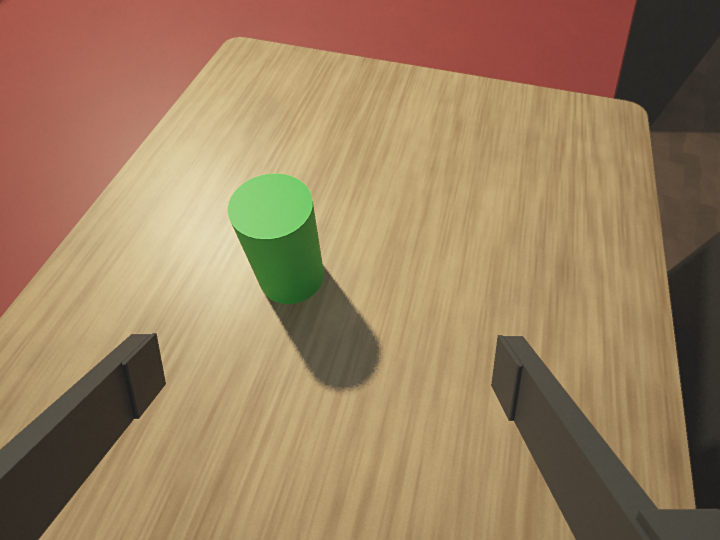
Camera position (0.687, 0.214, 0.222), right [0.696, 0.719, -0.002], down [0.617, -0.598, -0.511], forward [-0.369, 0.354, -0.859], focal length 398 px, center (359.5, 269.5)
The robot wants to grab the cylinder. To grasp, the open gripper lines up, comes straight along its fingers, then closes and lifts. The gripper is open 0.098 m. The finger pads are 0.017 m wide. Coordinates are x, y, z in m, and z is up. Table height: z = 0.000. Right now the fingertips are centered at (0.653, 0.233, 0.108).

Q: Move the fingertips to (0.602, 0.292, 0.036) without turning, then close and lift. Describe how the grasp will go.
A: A finger hits the cylinder on the way in.
